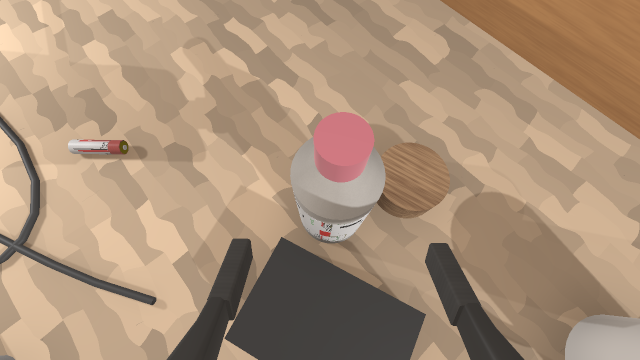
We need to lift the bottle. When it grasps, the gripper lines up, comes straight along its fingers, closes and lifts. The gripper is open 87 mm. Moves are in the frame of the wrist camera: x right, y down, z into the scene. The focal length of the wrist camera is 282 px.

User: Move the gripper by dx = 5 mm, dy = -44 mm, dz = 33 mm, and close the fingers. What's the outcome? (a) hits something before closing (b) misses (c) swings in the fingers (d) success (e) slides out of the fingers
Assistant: d
